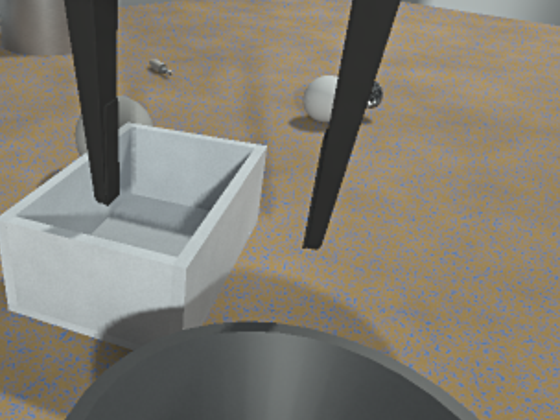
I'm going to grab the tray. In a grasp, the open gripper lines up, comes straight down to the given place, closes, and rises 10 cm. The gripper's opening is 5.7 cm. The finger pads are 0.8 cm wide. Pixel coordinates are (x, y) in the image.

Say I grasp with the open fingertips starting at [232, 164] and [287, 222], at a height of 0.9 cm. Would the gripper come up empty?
Yes.
